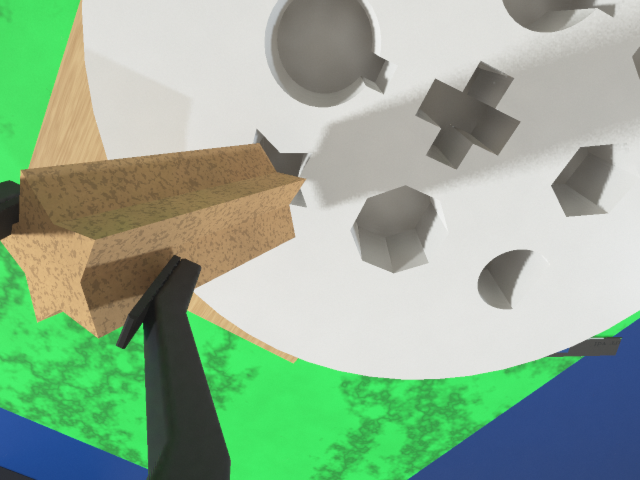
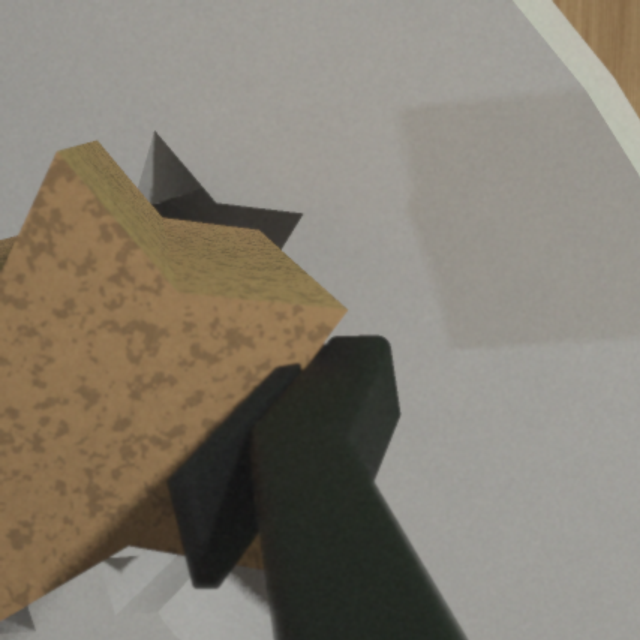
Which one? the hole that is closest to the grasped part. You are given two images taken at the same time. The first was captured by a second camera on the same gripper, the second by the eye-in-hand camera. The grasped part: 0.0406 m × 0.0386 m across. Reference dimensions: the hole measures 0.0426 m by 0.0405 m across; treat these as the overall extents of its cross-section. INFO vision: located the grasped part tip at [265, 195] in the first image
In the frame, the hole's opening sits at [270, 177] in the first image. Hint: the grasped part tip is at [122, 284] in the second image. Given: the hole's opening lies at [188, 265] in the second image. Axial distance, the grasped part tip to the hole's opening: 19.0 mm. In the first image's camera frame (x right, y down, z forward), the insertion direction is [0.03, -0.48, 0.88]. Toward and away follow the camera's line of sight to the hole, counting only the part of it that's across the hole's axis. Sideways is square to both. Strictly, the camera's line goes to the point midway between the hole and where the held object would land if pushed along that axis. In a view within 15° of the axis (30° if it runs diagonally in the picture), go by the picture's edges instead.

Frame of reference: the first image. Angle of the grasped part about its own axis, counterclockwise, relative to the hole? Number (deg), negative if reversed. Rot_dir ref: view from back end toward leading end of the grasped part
-4
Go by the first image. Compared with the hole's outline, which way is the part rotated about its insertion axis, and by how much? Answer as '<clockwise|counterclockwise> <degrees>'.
clockwise 4
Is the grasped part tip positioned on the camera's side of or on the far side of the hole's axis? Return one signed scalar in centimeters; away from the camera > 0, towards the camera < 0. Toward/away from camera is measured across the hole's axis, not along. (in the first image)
0.12
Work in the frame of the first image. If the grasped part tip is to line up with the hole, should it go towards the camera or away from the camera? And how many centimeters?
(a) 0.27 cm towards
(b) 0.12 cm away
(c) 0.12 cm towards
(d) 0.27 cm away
c
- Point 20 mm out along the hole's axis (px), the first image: [263, 192]
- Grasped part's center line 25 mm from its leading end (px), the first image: [226, 207]
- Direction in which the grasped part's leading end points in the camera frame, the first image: [0.46, -0.28, 0.84]
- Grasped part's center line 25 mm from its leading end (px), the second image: [119, 307]
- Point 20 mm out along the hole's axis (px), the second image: [128, 292]
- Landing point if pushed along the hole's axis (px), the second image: [180, 259]
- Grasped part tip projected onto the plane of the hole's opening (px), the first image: [271, 180]
